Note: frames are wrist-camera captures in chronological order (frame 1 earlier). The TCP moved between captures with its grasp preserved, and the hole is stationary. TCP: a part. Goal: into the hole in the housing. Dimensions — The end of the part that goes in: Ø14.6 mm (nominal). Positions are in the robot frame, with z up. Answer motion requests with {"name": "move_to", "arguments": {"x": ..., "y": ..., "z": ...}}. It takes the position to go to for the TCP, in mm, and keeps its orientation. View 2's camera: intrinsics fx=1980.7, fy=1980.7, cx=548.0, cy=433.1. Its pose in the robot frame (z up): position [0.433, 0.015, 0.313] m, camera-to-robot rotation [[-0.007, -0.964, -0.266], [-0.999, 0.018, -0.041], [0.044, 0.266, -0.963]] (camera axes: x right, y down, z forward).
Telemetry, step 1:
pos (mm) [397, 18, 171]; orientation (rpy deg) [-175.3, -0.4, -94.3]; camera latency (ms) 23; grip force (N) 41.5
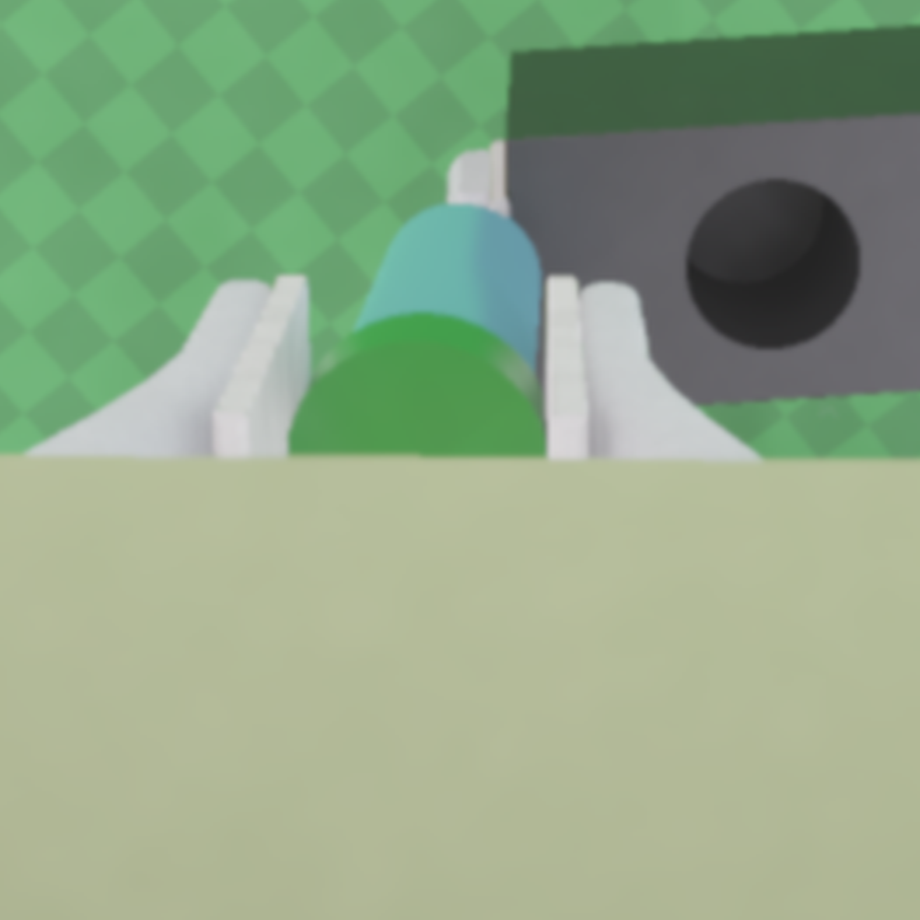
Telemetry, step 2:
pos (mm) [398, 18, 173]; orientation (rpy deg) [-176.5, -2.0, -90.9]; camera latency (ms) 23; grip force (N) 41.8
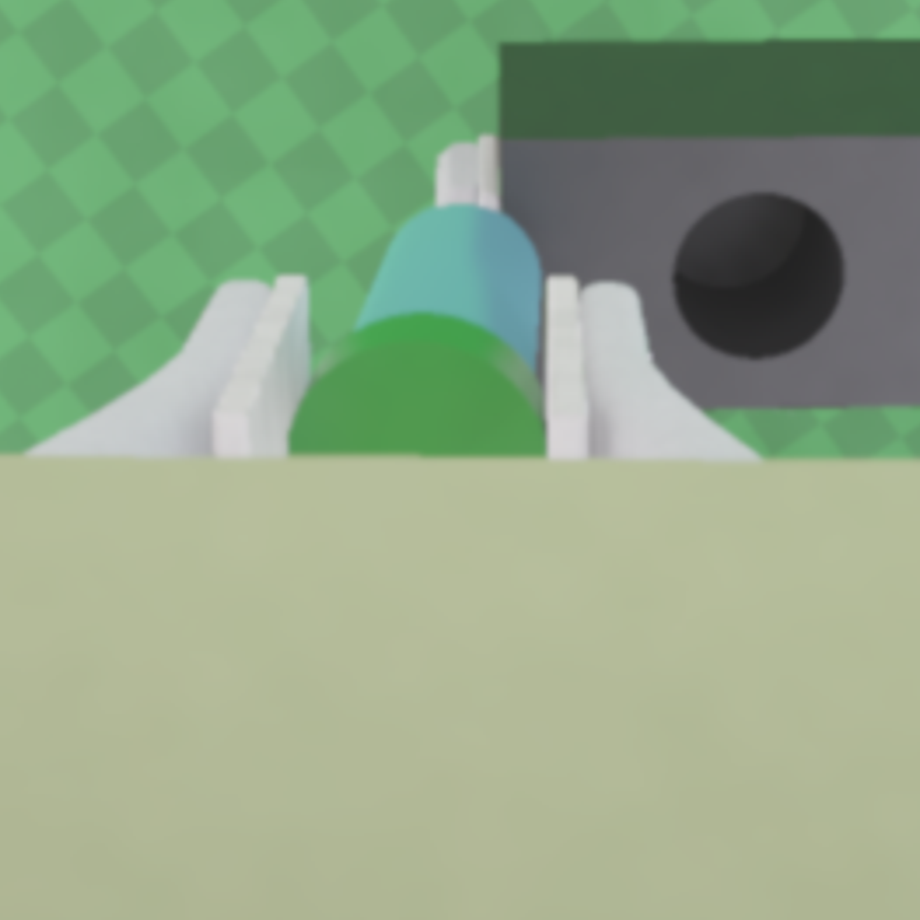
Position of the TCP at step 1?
[397, 18, 171]
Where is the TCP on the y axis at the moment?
18
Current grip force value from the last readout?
41.8 N
